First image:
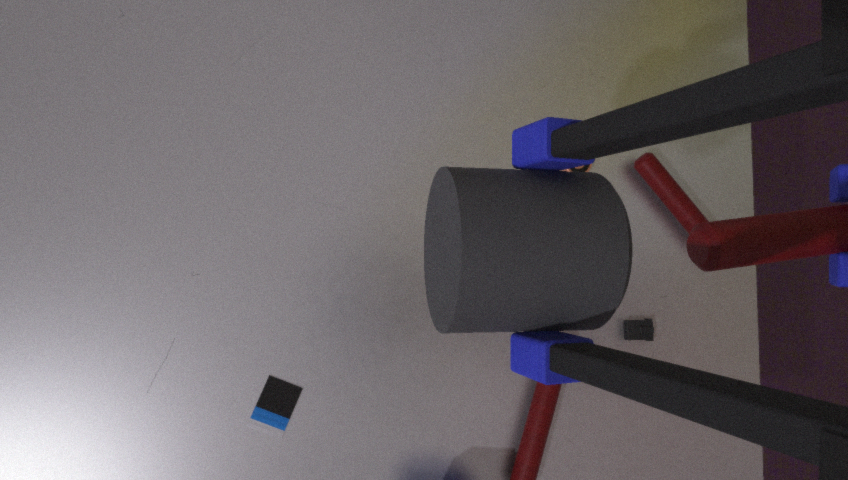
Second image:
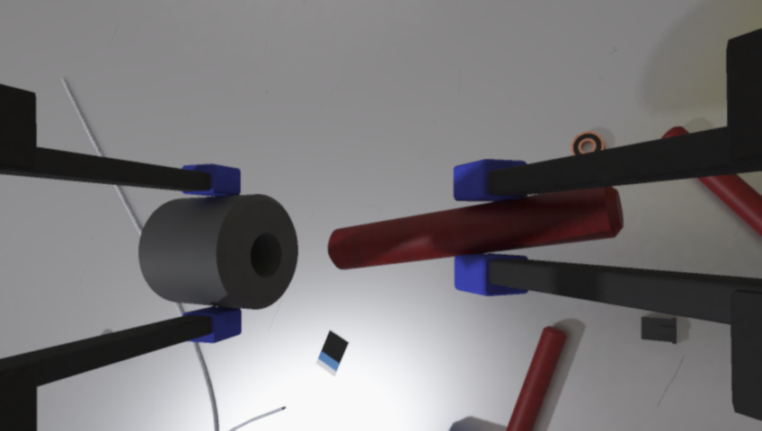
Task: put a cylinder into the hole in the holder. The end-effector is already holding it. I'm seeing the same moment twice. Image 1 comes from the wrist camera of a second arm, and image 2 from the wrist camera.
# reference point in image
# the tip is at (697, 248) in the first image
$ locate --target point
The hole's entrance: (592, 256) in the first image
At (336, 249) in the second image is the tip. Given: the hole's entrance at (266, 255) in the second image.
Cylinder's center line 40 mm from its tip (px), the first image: (831, 230)
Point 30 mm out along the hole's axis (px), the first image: (699, 256)
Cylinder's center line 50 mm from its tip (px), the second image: (494, 226)
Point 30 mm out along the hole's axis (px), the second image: (341, 256)
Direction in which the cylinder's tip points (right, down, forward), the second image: [-0.85, 0.14, 0.51]
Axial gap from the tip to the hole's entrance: 28.6 mm
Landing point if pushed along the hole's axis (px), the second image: (264, 248)
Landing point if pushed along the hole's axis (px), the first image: (594, 247)

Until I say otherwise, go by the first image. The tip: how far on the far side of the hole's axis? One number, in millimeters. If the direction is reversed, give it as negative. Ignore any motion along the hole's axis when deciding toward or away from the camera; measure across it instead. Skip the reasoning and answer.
-0.9

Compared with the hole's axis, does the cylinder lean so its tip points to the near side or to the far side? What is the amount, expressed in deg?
Far side, 1.9°

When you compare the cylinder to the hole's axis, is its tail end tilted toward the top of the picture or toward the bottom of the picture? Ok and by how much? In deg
Up, 7.5°

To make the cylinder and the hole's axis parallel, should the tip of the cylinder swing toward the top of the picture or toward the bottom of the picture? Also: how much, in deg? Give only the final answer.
Up, 7.5°
